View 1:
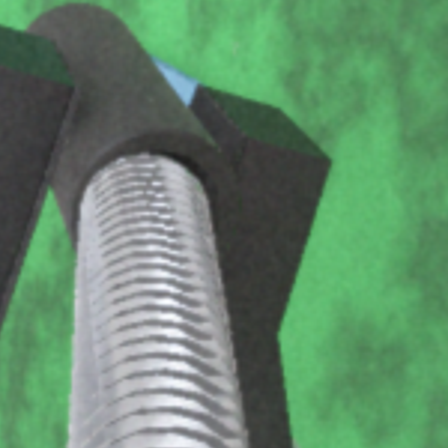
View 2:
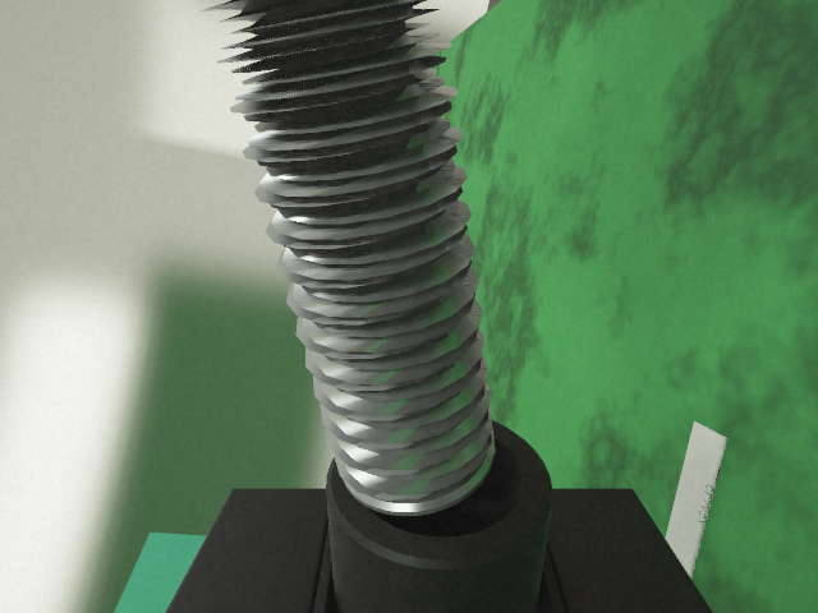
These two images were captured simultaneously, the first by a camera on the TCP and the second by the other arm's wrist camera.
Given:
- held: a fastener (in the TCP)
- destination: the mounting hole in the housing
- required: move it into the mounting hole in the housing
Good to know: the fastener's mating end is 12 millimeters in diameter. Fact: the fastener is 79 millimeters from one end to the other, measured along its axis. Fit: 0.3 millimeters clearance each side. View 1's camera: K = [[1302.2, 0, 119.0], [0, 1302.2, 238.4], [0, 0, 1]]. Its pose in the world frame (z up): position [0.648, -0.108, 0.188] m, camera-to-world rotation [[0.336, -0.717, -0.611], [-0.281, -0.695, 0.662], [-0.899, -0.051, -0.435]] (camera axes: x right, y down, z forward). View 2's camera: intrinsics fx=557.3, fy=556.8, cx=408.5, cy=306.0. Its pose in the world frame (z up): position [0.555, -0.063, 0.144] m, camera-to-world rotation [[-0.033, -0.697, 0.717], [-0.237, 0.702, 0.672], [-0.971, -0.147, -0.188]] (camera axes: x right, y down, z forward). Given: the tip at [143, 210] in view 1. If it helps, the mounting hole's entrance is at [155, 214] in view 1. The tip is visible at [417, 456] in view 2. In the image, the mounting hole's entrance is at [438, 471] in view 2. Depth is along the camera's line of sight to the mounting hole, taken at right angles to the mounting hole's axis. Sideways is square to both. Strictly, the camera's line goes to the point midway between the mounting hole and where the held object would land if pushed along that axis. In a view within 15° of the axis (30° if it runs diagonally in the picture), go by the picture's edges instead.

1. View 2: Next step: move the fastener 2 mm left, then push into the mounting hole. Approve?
No. That move goes the wrong way. Swing the fastener's tail end 9° right and 4° farther from the camera, pivoting on its tip. Shift the fastener 2 mm right. Then guide it straight in.
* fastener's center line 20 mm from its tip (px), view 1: [150, 310]
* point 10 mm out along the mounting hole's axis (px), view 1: [178, 257]
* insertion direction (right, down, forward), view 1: [-0.18, -0.39, 0.90]
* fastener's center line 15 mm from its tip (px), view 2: [382, 280]
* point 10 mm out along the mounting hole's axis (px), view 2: [441, 356]
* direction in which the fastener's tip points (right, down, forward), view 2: [0.16, 0.86, 0.48]
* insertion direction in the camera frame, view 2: [0.00, 0.91, 0.42]
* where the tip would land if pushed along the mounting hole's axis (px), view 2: [417, 467]
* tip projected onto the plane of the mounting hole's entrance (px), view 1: [141, 206]
